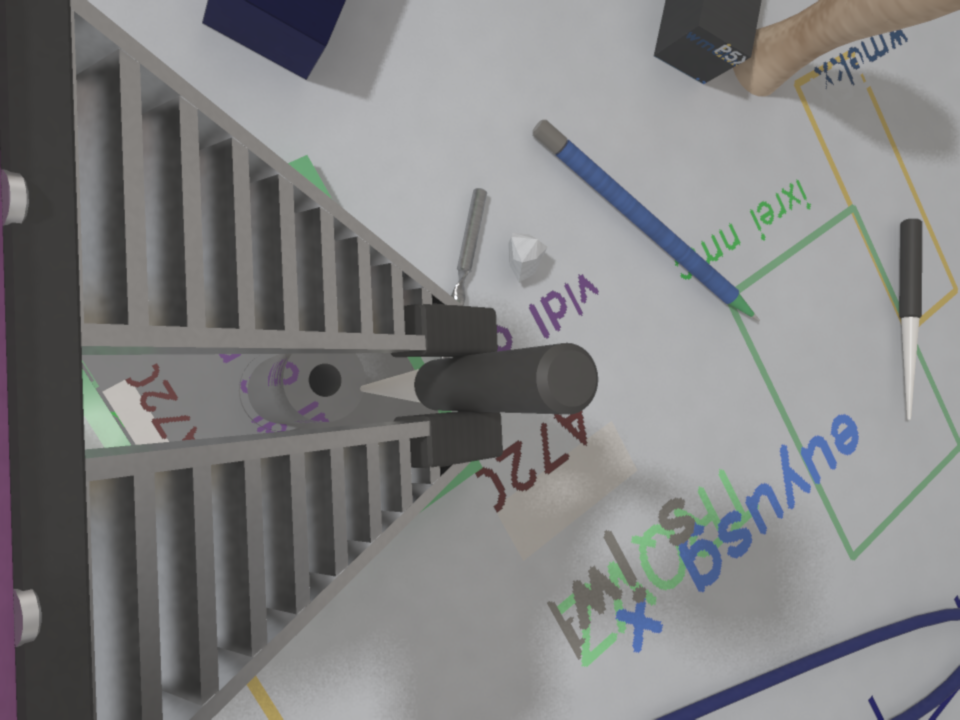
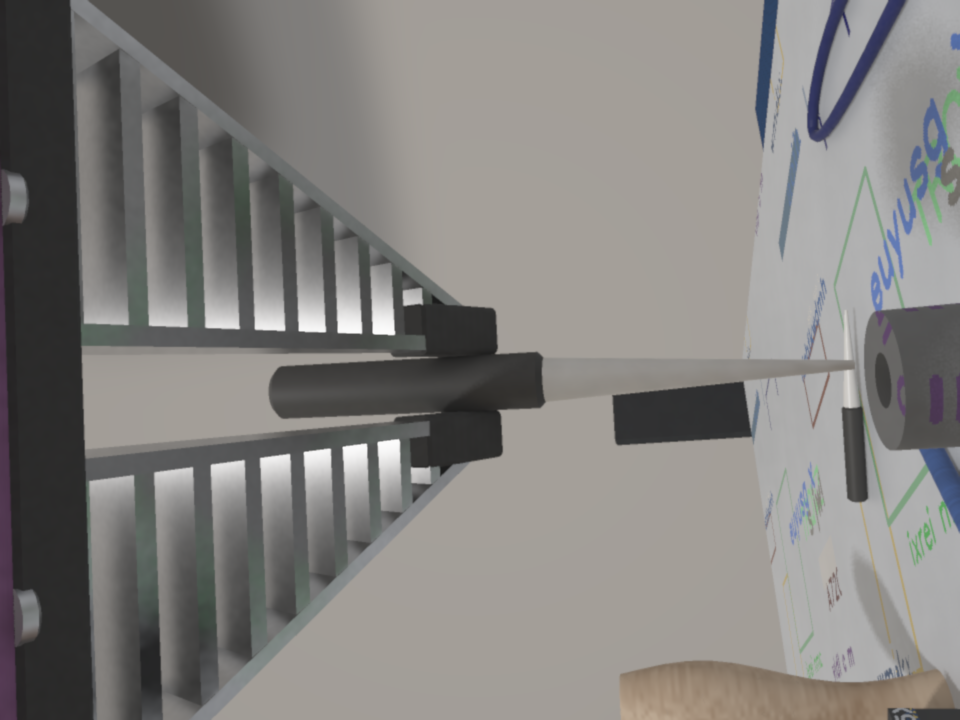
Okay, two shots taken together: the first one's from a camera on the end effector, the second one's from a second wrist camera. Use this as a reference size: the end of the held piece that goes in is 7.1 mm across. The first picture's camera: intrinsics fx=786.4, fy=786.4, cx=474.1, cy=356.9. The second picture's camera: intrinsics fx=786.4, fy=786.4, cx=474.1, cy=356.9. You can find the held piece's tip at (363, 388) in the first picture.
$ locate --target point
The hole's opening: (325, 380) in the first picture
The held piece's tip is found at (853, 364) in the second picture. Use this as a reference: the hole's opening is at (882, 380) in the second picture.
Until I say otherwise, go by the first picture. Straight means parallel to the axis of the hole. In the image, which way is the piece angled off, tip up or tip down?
Tip up
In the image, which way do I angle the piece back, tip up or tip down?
Tip down
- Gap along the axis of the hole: 1.6 mm
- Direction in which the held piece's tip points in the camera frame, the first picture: [-0.41, 0.05, 0.91]
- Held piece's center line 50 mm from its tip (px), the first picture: (446, 384)
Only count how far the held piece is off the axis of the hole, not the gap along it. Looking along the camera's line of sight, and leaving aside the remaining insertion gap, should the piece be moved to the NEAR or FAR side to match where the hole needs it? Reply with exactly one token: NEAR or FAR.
NEAR
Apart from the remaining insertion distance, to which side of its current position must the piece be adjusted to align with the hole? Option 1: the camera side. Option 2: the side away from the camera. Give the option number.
1
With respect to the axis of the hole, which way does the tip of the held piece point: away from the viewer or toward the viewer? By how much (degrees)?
Away, 1°
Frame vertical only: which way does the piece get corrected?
Toward the top
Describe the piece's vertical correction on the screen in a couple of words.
Move it up
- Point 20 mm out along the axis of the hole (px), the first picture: (350, 374)
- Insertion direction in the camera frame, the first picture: [-0.43, 0.08, 0.90]
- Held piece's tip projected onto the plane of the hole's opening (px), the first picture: (361, 388)
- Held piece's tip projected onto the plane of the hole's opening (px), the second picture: (865, 363)
